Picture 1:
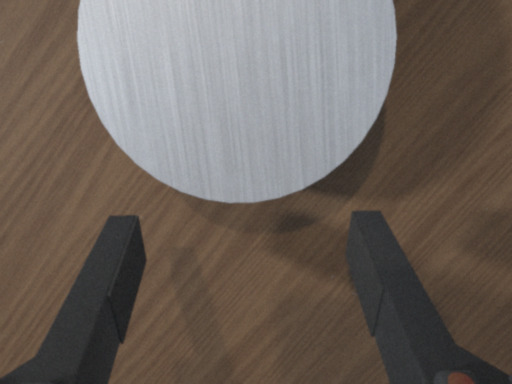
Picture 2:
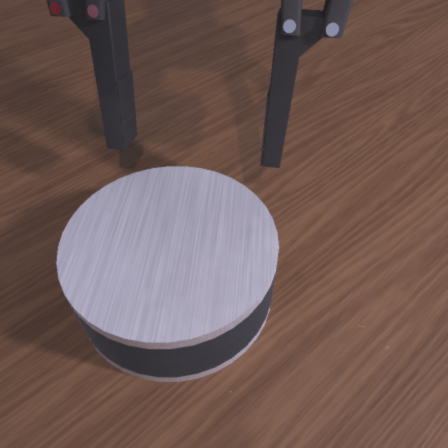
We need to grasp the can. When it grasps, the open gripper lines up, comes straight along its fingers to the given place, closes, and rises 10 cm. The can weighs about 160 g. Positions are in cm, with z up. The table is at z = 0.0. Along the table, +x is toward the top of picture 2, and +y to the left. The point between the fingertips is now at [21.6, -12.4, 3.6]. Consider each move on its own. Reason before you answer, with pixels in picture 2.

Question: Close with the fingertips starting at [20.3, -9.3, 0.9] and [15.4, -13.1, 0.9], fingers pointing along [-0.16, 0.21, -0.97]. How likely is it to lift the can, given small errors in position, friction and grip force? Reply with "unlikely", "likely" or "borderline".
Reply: Open fingertips: [133, 210] and [207, 296]
Their height above the table: 0.9 cm
Way in: a finger hits the can at [238, 242].
Answer: unlikely

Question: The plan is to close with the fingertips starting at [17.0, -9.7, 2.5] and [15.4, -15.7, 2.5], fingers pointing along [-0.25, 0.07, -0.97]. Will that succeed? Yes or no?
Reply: Open fingertips: [125, 242] and [272, 273]
Their height above the table: 2.5 cm
Way in: a finger hits the can at [131, 207].
Answer: No
